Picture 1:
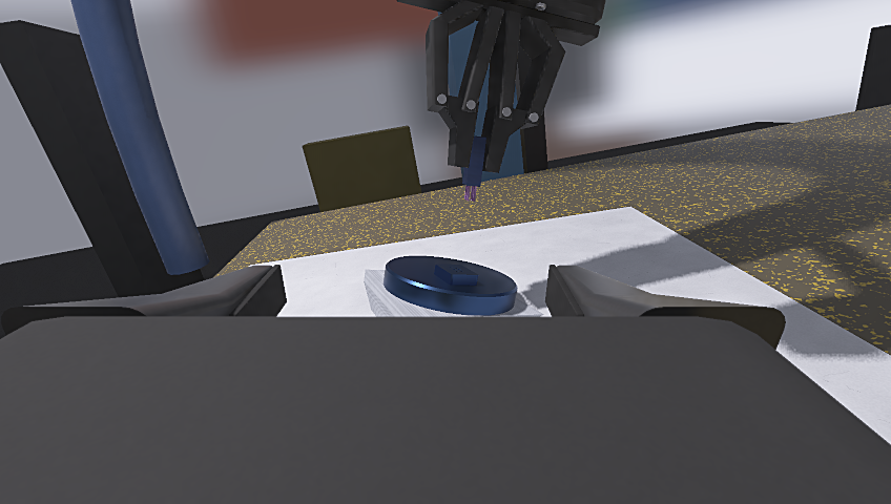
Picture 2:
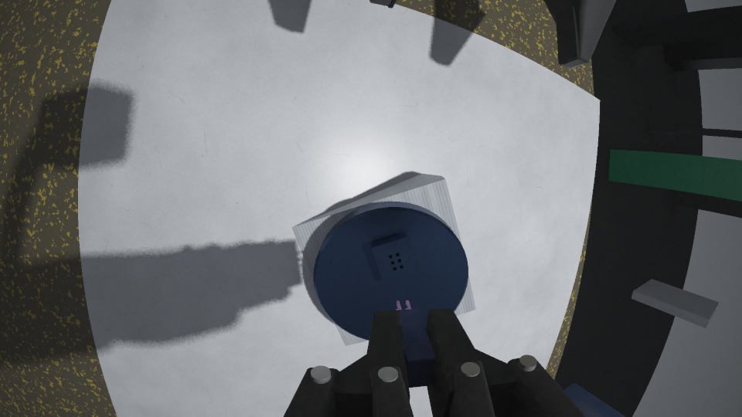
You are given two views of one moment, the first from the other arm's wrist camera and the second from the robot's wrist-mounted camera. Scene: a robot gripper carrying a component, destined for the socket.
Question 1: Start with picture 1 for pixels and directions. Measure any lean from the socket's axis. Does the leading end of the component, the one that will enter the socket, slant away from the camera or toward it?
away
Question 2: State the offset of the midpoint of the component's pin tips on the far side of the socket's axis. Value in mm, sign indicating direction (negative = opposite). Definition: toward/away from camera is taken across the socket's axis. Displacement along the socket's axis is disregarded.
0
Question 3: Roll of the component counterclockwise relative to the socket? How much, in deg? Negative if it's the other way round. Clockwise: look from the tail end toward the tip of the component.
-18
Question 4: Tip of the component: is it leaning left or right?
Right.
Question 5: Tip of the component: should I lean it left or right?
Left.
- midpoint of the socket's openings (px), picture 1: (456, 269)
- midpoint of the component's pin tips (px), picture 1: (469, 200)
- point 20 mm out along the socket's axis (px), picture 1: (462, 236)
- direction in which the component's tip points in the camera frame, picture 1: [-0.10, 0.97, 0.23]
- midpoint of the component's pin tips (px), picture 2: (402, 309)
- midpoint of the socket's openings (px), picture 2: (396, 262)
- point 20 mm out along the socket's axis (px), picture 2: (399, 282)
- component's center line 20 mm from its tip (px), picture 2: (411, 342)
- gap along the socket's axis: 41 mm
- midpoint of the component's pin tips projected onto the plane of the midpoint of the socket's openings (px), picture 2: (394, 262)
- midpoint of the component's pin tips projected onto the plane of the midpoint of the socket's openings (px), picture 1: (457, 269)
